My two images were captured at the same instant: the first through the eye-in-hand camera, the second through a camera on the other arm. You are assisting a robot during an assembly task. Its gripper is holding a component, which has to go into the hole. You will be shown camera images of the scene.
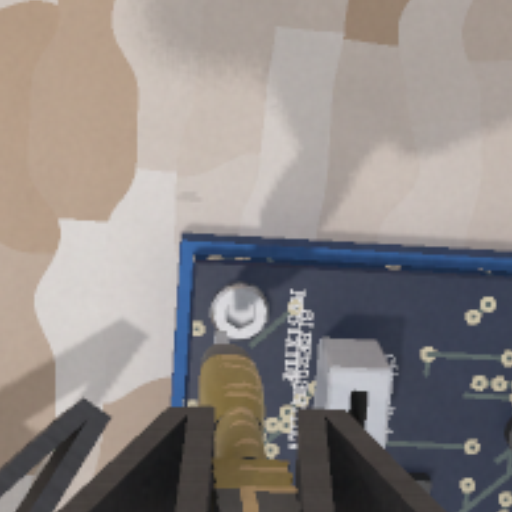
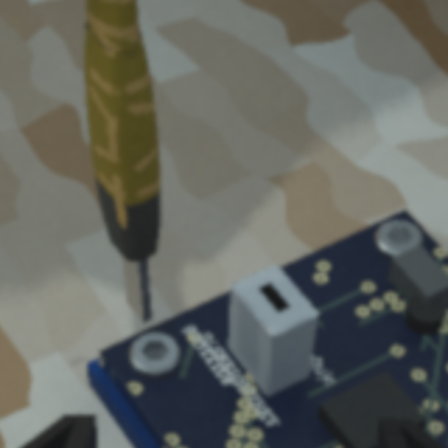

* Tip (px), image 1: (219, 349)
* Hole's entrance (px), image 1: (357, 411)
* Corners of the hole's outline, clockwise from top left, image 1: (351, 390), (368, 391), (364, 432), (347, 431)
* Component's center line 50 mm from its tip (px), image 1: (243, 477)
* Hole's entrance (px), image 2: (274, 297)
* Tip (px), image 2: (139, 311)
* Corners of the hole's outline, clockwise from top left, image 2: (257, 287), (270, 282), (290, 306), (278, 312)
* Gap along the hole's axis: 0 mm
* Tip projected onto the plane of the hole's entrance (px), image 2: (139, 313)
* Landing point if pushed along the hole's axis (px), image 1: (219, 348)

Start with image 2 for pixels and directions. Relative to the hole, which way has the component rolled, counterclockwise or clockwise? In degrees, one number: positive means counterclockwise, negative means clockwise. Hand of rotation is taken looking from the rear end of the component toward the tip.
1

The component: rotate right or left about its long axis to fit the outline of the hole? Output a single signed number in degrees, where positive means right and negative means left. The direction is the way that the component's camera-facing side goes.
-1

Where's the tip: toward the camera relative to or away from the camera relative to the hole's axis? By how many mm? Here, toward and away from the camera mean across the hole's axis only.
Toward, 3 mm

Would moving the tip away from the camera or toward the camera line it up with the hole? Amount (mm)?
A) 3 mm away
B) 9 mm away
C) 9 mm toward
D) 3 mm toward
A

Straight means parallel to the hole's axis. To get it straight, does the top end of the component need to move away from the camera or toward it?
Toward

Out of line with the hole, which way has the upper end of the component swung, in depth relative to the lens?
Away from the lens

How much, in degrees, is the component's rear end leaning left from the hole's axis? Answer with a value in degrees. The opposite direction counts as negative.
2

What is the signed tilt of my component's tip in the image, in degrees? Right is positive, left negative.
2°

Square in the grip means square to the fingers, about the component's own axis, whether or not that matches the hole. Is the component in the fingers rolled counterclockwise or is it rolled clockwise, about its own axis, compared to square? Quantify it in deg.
Clockwise, 2°

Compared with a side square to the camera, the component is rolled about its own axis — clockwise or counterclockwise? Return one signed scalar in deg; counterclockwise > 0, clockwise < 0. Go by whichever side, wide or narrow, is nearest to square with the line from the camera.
27
